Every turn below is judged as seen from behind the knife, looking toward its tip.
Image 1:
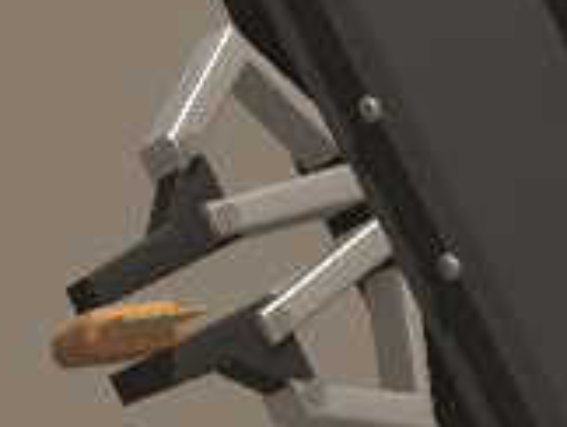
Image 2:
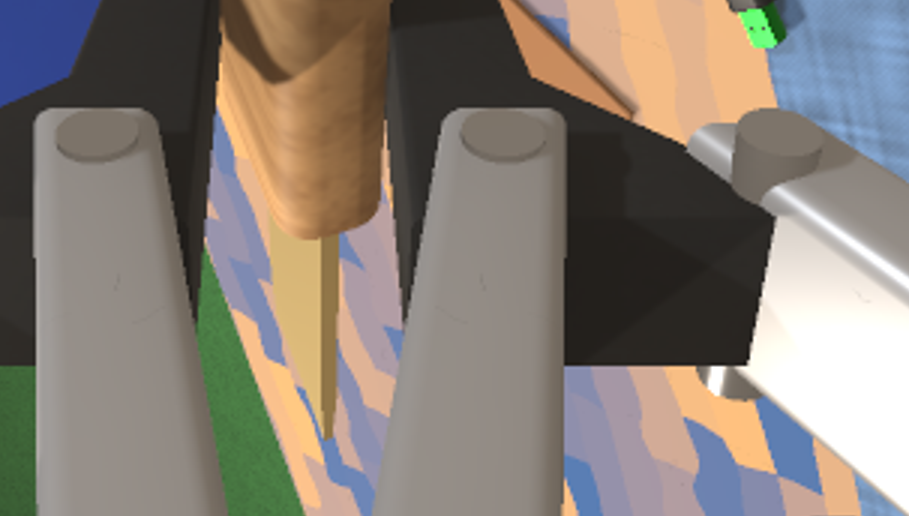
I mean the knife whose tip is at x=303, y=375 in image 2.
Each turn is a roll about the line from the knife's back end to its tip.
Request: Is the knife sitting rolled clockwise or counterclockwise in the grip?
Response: Counterclockwise
